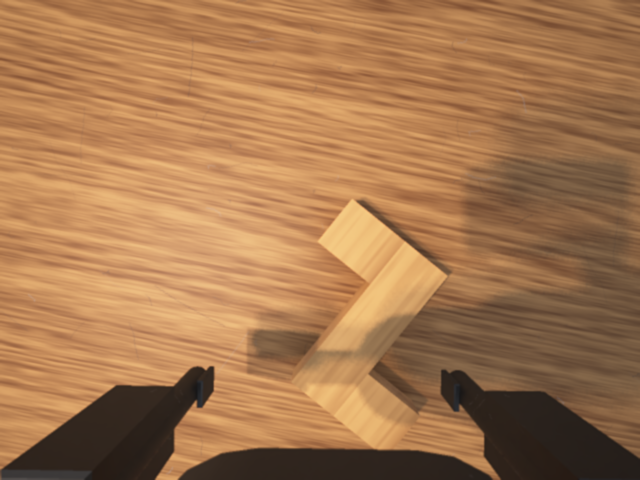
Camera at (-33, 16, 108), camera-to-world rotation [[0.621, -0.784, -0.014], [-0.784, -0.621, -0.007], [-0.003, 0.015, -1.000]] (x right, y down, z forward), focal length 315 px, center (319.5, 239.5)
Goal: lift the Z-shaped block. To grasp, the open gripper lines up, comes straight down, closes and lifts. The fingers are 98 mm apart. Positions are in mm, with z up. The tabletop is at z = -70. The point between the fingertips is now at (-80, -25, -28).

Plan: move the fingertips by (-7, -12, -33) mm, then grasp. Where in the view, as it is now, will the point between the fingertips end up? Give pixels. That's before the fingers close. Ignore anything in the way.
(336, 375)

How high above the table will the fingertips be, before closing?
8 mm

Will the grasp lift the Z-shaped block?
Yes
